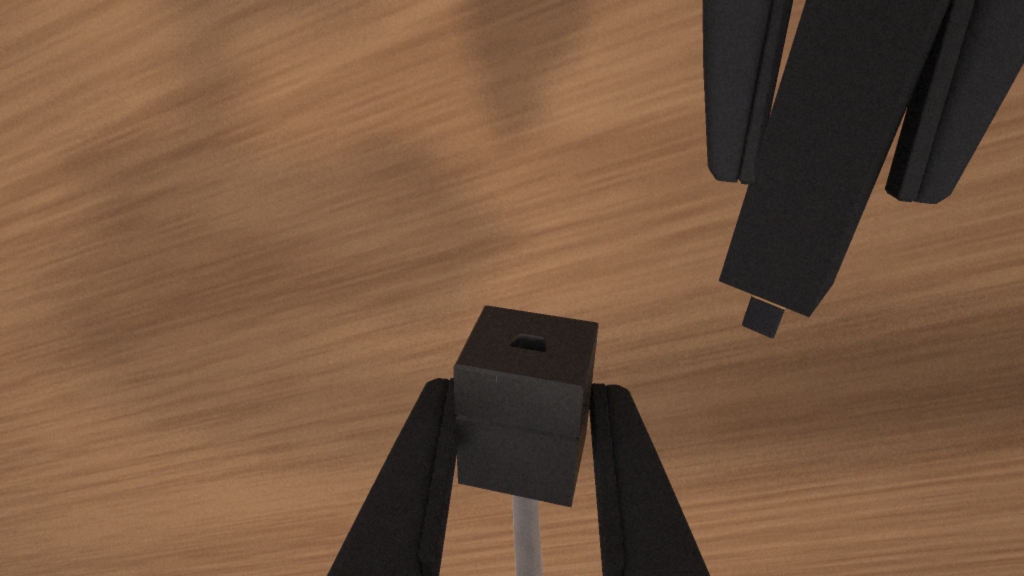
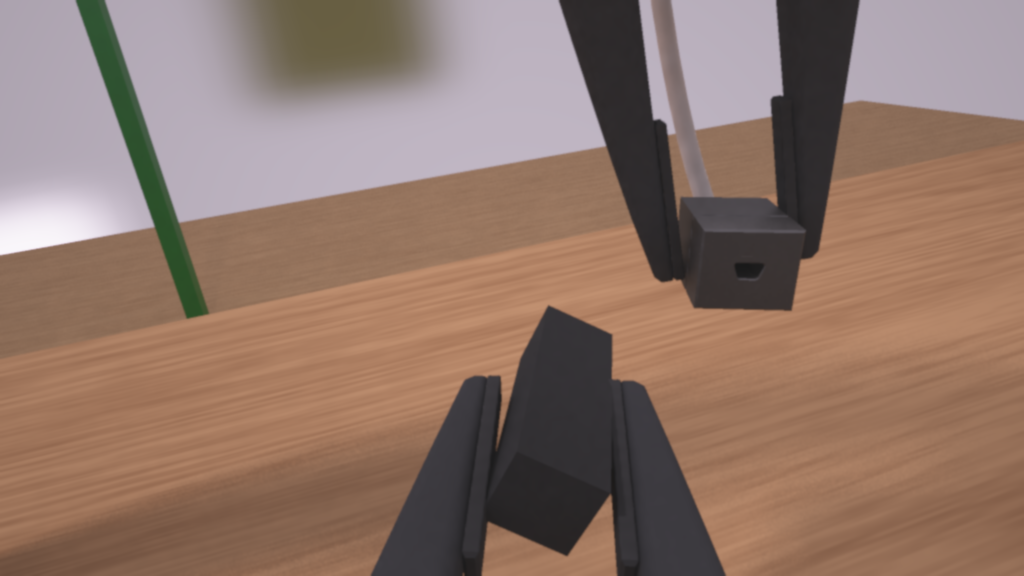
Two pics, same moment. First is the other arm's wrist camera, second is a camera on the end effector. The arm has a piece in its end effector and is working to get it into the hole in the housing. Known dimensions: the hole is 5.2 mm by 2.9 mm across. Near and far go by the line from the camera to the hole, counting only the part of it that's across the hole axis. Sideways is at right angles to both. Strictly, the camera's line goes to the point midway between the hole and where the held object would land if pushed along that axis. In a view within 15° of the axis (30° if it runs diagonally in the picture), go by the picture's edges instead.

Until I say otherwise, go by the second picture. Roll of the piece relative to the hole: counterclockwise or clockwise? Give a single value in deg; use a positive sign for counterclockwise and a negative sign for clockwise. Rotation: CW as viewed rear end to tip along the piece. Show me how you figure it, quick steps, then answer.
Across its tip, its midline runs from (557, 320) to (579, 330)
Matched to the hole, that would run from (555, 324) to (581, 326)
So it's rolled about 24° clockwise
So: -24
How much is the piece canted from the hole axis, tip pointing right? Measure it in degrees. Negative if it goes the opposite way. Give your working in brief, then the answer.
Tip at (568, 325)
30 mm back along its center line: (554, 423)
If it were straight, that would be at (570, 415)
The difference has a component of 17.8 px left
At about 6.8 px/mm, that's 17.8 / 6.8 = 2.6 mm
Its rear end leans asin(2.6 / 30) = 5° that way, so its tip points right
So: 5
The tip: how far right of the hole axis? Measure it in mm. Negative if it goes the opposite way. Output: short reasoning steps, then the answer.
Tip at (568, 325), hole at (748, 271)
Gap along the axis ≈ 0.3 mm
Pushed straight in, it lands at (568, 324)
Its miss has a component of 187.8 px left
Scale that way ≈ 5.6 px/mm
Offset = 187.8 / 5.6 = 33.5 mm
So: -33.5
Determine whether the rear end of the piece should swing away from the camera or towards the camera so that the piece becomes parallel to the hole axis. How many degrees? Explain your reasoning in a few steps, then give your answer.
Tip at (568, 325)
30 mm back along its center line: (554, 423)
If it were straight, that would be at (570, 415)
The difference has a component of 3.2 px away from the camera
At about 6.05 px/mm, that's 3.2 / 6.05 = 0.5 mm
Its rear end leans asin(0.5 / 30) = 1° that way, so its tip points towards the camera
So: towards, 1 deg
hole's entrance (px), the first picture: (529, 342)
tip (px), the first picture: (759, 328)
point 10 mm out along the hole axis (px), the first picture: (532, 281)
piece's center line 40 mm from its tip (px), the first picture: (866, 38)
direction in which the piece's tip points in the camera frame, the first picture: [-0.10, 0.85, 0.51]
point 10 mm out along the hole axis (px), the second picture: (765, 293)
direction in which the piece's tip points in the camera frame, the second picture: [0.15, -0.42, 0.90]
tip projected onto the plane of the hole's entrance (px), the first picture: (759, 330)
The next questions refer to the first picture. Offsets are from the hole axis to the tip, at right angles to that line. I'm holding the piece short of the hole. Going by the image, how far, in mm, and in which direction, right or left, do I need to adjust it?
31.2 mm, left
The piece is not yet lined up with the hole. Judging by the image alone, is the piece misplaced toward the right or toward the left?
Toward the right
